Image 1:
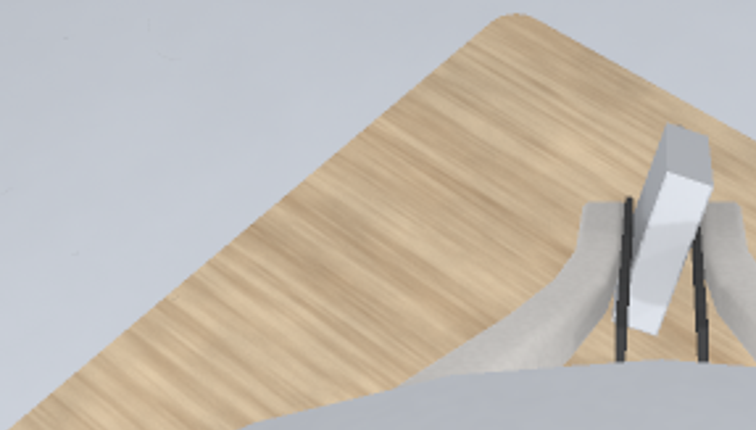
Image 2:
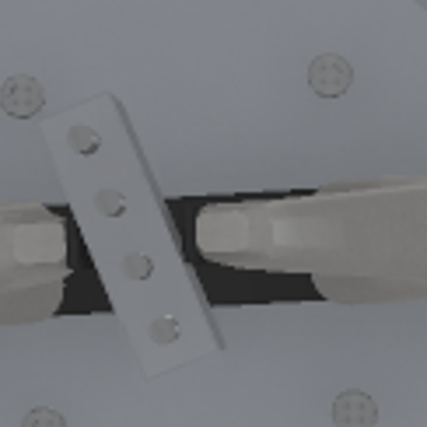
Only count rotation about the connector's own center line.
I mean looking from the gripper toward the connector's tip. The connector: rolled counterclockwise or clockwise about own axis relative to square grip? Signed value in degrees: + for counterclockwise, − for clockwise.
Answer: -19.2

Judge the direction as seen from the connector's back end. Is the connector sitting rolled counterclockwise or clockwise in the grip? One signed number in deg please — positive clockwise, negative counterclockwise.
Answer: +19.2

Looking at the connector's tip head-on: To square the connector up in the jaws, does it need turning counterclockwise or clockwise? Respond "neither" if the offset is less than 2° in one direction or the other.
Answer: Clockwise

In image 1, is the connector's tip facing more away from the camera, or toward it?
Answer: Away

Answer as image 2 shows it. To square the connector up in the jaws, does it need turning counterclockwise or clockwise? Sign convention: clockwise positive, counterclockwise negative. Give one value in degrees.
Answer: +19.2

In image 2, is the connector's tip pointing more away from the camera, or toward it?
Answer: Toward
